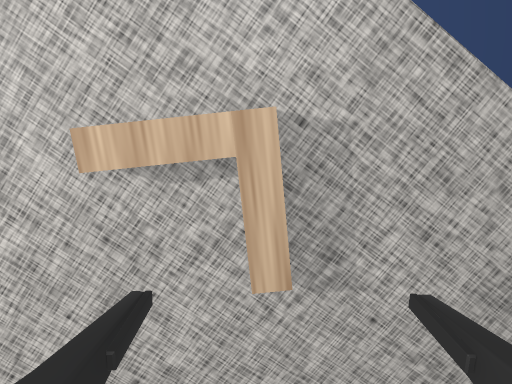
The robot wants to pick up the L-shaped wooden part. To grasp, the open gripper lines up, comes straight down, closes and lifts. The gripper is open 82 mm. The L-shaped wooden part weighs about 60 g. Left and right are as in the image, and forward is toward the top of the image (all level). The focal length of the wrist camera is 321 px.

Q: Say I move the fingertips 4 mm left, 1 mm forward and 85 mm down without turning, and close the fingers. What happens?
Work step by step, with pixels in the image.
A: Open fingertips: (190, 218) and (332, 220)
Their height above the table: 7 mm
Way in: clear.
The fingers overlap it by 19 mm from their tips.
Width at the pads: 22 mm
Once gripped, the pads press on it about 5° from head-on.
Weight: about 60 g
Center of mass: (218, 174), 37 mm horizontally from the middle of where it's gripped
The pads can hold that.
Answer: It's held firmly, and lifts cleanly.

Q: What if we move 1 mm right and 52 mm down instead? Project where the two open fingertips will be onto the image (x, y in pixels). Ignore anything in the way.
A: (187, 240) and (359, 242)

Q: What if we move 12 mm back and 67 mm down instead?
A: (193, 252) and (346, 254)

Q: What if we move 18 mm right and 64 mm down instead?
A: (226, 232) and (384, 234)

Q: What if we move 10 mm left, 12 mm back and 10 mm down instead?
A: (137, 313) and (365, 315)

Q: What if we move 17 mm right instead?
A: (206, 297) and (461, 299)

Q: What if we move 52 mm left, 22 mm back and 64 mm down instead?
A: (94, 273) and (250, 275)
